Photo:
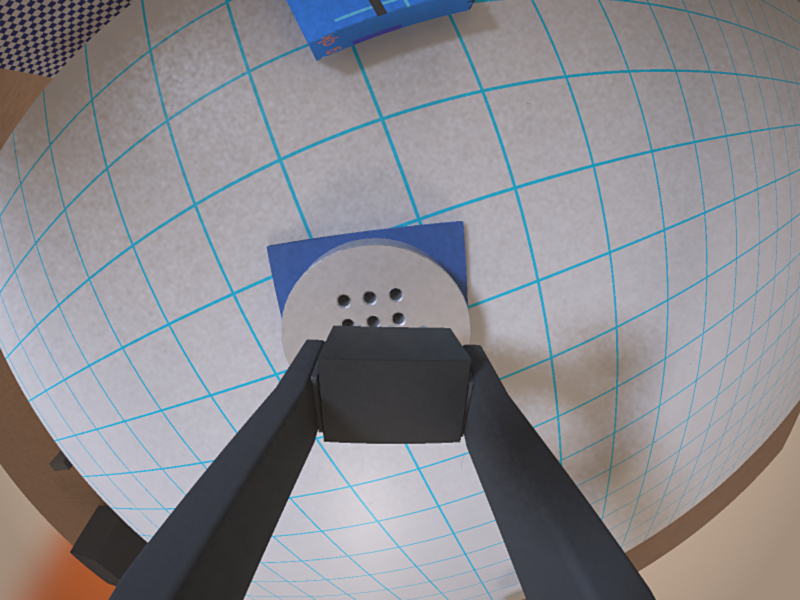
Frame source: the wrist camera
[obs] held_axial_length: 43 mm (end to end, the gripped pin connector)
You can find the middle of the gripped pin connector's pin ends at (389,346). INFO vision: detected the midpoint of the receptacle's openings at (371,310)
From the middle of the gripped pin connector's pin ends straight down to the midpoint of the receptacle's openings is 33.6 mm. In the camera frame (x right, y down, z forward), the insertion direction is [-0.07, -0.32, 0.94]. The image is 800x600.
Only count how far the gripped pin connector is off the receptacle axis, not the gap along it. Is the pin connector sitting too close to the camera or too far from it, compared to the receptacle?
Too far
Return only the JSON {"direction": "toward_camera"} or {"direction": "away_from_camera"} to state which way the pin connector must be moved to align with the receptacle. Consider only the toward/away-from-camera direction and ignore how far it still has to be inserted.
{"direction": "toward_camera"}
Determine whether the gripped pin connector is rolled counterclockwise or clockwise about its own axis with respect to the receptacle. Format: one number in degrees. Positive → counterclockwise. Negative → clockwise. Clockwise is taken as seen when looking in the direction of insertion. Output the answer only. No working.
-8
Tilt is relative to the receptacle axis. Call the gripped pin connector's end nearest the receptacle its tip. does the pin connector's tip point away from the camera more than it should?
yes
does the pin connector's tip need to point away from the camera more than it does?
no
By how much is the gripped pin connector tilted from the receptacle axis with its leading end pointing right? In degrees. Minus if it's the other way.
1
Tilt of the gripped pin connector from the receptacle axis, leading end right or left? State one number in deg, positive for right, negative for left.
1
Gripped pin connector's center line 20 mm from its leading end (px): (391,368)
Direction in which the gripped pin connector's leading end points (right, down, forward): [-0.05, -0.21, 0.98]
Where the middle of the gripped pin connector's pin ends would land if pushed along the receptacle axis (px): (387,313)
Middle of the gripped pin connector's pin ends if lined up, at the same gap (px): (370,342)
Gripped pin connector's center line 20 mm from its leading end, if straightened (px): (392,374)
